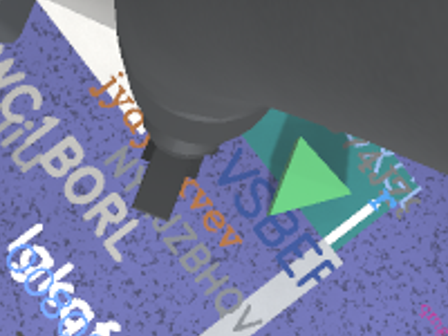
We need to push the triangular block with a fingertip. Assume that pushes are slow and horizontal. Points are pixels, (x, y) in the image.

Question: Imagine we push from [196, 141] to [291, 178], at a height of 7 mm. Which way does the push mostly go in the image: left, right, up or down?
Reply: right

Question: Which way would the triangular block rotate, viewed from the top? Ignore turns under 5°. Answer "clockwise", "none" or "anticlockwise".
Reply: none
